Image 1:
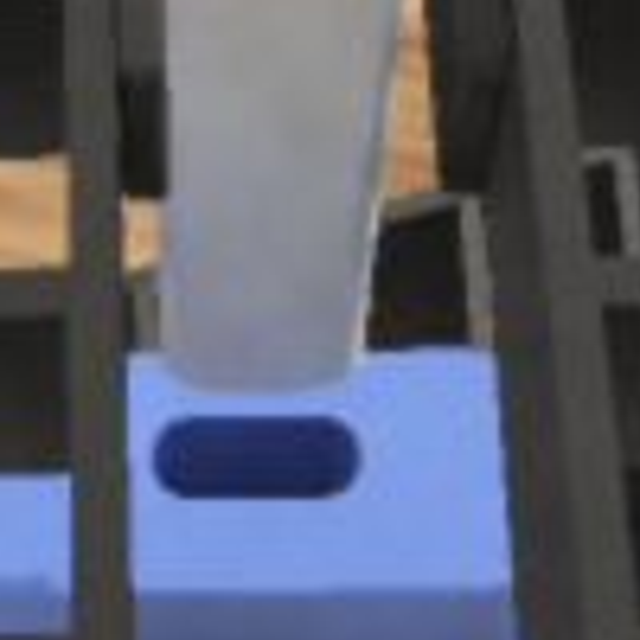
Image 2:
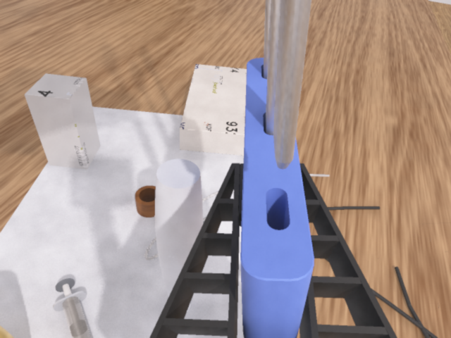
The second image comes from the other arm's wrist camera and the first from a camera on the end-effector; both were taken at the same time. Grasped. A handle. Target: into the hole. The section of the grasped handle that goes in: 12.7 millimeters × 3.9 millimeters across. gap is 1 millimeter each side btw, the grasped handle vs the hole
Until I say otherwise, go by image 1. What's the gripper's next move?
It's lined up and straight, so slide it straight in.
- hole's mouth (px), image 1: (255, 457)
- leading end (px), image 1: (259, 375)
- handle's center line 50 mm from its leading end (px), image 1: (274, 52)
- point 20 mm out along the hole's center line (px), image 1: (260, 361)
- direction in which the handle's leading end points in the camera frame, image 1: [0.07, 0.52, 0.85]
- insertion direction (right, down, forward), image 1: [0.07, 0.52, 0.85]
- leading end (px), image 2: (281, 158)
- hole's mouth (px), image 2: (277, 207)
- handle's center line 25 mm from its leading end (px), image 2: (290, 52)
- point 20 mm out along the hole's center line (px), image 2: (282, 148)
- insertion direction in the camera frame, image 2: [0.05, 0.74, 0.67]
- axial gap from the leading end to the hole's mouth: 17.3 mm
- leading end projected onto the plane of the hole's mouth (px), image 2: (277, 207)
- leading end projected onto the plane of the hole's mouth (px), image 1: (255, 457)

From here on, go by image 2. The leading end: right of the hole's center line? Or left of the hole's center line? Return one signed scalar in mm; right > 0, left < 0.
0.0
